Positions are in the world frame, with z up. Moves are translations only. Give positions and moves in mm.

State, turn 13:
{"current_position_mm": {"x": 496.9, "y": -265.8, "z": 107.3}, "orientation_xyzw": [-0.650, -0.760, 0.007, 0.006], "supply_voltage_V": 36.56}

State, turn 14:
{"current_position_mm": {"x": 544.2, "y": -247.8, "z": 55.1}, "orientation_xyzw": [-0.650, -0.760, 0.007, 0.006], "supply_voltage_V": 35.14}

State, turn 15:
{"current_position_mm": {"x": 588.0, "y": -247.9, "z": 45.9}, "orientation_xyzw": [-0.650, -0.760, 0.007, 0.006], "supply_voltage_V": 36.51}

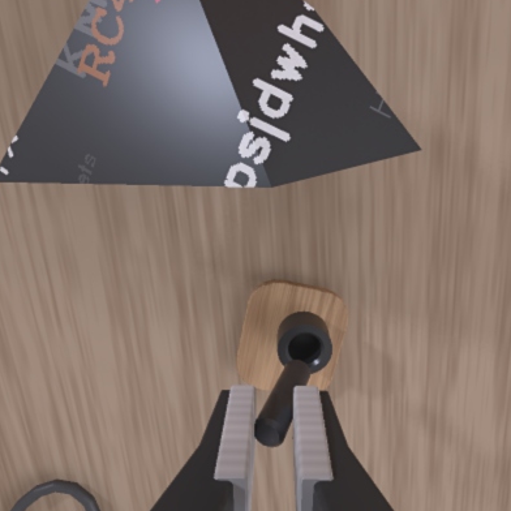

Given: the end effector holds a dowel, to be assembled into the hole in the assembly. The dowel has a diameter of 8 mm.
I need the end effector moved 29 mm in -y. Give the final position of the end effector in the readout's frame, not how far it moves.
{"x": 588.0, "y": -276.9, "z": 45.9}
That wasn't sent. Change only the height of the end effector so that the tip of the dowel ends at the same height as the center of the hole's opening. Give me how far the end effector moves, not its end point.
{"x": 0.0, "y": 0.0, "z": -9.4}
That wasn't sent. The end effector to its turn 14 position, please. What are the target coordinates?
{"x": 544.2, "y": -247.8, "z": 55.1}
